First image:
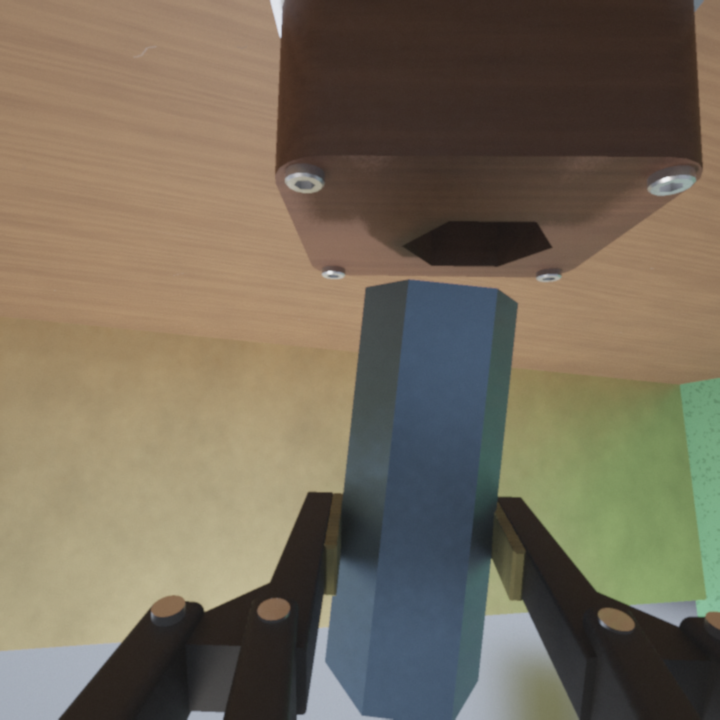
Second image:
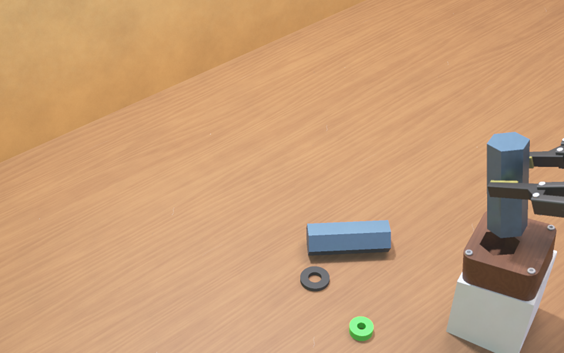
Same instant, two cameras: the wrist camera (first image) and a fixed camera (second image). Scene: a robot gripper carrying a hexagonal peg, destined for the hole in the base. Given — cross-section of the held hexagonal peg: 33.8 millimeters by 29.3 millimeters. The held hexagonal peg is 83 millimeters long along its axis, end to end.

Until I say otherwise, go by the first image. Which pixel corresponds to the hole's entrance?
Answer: (476, 246)
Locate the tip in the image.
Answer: (441, 295)
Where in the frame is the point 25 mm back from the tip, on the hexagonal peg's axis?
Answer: (429, 407)
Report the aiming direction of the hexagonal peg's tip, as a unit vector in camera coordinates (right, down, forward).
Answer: [0.11, -0.99, 0.01]
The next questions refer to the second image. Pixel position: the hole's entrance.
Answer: (499, 242)
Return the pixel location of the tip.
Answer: (507, 227)
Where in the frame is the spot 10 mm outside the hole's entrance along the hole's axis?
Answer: (500, 234)
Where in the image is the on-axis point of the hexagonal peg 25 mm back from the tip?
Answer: (507, 202)
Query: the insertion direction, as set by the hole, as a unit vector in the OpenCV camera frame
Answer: [0.10, 0.79, 0.61]
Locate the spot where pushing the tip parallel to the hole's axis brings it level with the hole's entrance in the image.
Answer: (506, 237)
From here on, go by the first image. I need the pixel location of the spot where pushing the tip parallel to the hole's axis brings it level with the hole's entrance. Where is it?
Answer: (441, 242)
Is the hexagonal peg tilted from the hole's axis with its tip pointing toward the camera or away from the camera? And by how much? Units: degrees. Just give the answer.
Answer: 4° toward
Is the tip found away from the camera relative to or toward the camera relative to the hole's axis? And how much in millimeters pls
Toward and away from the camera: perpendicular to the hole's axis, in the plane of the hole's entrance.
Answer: 4.4 mm toward
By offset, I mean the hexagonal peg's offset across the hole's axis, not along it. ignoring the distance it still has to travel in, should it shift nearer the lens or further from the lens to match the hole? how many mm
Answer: further from the lens, 4.4 mm
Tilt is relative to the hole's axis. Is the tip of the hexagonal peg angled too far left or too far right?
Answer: Too far right
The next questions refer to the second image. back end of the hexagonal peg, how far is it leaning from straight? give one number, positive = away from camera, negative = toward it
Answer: +6°
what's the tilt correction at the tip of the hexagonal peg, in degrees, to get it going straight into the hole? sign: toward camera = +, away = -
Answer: -6°
